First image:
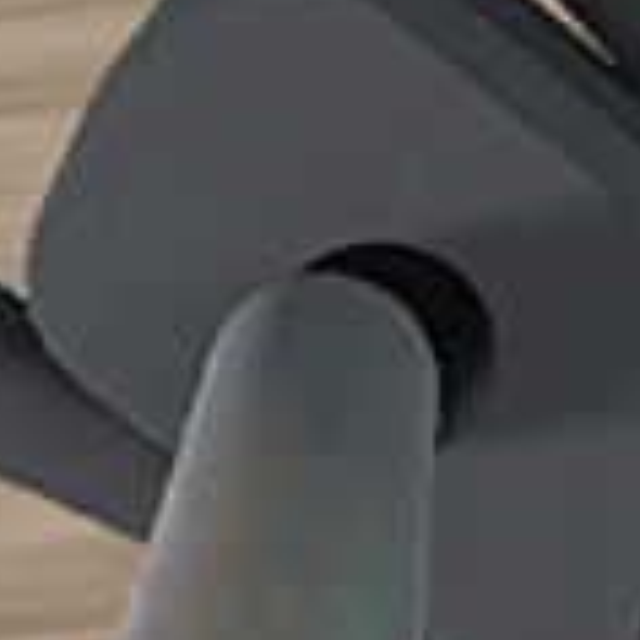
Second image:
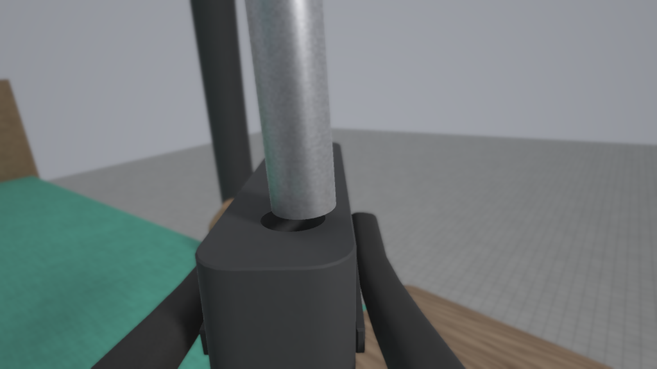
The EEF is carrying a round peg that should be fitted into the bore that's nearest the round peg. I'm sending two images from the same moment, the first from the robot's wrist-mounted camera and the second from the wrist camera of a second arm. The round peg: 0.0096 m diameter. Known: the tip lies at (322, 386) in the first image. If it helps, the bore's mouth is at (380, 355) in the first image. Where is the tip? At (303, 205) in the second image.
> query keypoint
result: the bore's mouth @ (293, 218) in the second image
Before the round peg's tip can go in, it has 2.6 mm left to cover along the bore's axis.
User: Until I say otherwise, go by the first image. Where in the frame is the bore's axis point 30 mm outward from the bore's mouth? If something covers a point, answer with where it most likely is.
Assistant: (355, 638)

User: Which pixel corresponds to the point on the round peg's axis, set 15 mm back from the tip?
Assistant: (302, 492)

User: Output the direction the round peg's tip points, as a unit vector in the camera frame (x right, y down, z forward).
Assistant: [0.03, -0.33, 0.94]

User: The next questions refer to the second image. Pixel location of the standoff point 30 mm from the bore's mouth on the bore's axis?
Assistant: (282, 5)

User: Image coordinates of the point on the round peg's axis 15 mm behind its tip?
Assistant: (294, 103)

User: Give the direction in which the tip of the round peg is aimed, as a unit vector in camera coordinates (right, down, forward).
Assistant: [0.07, 0.94, 0.34]

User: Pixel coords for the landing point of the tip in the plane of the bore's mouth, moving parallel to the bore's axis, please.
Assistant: (304, 222)

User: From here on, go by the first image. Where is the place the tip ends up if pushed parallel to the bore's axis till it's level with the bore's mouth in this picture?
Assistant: (325, 366)

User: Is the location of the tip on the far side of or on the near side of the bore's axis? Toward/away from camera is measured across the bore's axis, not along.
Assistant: Far side

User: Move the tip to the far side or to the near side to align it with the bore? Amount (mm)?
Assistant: Near side, 1 mm

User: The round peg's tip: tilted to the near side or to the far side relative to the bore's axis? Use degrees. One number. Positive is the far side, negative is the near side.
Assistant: 4

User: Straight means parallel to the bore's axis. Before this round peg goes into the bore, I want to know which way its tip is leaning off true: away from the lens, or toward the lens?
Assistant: Away from the lens
